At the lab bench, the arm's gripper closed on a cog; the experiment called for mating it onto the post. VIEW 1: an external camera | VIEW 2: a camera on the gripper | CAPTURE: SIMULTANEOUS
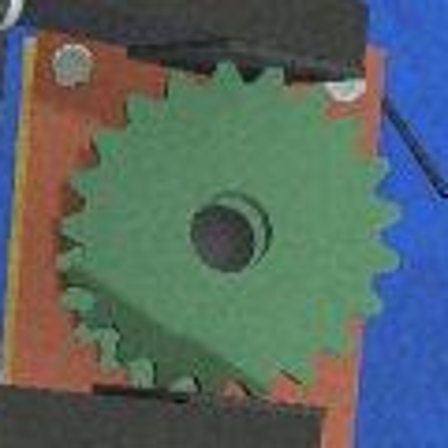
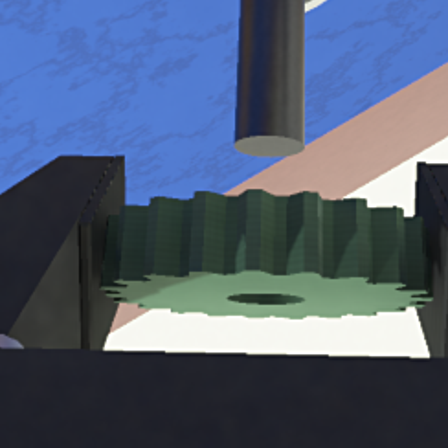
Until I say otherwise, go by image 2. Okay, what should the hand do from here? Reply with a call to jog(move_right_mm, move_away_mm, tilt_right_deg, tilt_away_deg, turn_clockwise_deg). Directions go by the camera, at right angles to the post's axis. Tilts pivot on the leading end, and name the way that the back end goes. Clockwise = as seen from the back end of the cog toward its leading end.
jog(0.0, 0.0, 0, 0, 0)
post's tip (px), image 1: (218, 242)
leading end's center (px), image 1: (225, 236)
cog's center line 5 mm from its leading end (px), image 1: (229, 233)
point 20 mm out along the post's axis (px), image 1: (232, 230)
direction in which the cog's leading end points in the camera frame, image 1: [0.05, -0.06, 1.00]
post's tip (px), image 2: (269, 147)
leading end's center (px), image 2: (267, 230)
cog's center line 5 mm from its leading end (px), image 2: (266, 274)
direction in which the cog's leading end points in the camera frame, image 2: [0.02, -0.90, 0.44]
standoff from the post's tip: 10.2 mm
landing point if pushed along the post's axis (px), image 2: (269, 147)
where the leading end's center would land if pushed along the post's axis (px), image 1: (218, 242)
